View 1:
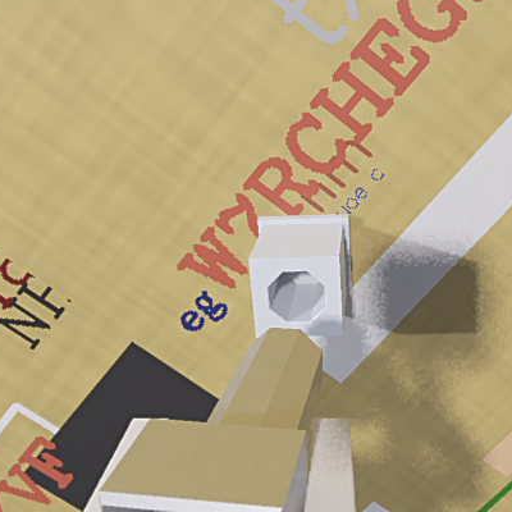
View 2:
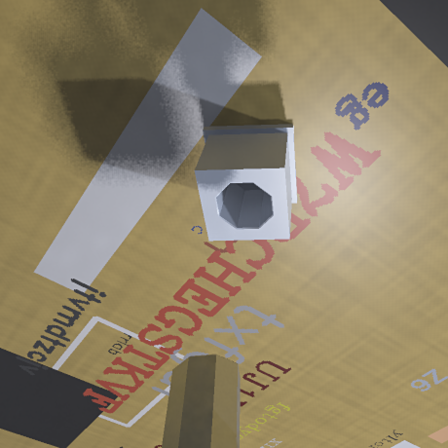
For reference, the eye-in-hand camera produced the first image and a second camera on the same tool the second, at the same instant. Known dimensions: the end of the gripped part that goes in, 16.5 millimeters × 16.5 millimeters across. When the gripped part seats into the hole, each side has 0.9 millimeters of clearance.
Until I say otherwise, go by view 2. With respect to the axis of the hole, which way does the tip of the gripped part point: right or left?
left
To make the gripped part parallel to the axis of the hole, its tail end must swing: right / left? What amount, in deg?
6.7° left
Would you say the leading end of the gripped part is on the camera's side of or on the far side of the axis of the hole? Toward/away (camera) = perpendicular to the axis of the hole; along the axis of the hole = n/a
far side
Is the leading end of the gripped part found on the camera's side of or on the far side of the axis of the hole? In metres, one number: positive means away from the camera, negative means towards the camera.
0.0171
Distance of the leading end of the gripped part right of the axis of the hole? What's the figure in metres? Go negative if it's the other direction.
-0.0009
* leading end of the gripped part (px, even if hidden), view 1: (286, 360)
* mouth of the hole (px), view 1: (296, 297)
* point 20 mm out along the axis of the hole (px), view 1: (287, 335)
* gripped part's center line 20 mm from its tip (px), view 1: (260, 423)
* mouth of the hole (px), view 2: (244, 206)
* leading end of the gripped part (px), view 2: (207, 371)
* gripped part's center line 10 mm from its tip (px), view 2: (204, 407)
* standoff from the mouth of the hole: 0.0525 m
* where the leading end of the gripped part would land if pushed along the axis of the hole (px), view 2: (234, 244)
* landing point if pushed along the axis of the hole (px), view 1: (311, 251)
